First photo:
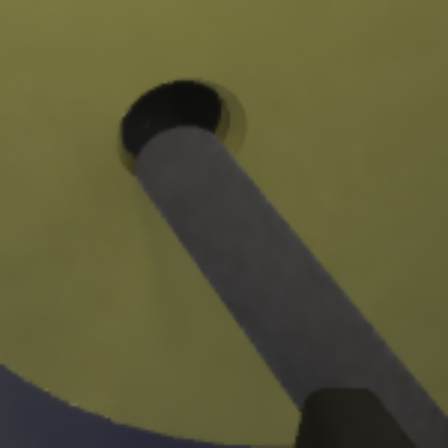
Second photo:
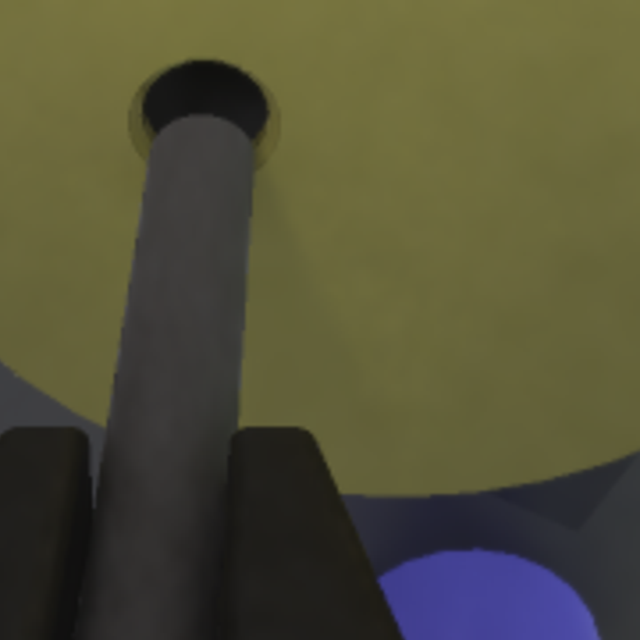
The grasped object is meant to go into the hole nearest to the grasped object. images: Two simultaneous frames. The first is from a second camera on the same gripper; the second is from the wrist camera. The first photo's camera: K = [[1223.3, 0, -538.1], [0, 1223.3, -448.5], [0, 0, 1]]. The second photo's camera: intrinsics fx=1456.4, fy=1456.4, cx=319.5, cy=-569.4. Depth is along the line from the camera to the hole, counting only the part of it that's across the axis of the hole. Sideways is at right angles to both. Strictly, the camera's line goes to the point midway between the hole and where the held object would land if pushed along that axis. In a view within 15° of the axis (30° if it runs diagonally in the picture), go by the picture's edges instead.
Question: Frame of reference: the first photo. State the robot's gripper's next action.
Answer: Move the grasped object 1.4 mm right and 1.5 mm towards the camera. Then slide it straight in.
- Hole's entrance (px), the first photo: (181, 133)
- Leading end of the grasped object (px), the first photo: (176, 158)
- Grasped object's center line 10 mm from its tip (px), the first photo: (259, 267)
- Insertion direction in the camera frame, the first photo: [0.00, -0.26, 0.97]
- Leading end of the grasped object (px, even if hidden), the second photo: (202, 153)
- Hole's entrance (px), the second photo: (204, 123)
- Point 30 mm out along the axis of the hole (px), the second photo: (150, 620)
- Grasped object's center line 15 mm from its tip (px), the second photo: (180, 359)
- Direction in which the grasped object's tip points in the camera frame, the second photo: [0.00, -0.26, 0.97]
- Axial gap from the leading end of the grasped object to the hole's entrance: 0.2 mm
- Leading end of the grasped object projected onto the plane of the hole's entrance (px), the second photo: (202, 151)
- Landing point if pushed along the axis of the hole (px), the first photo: (175, 156)
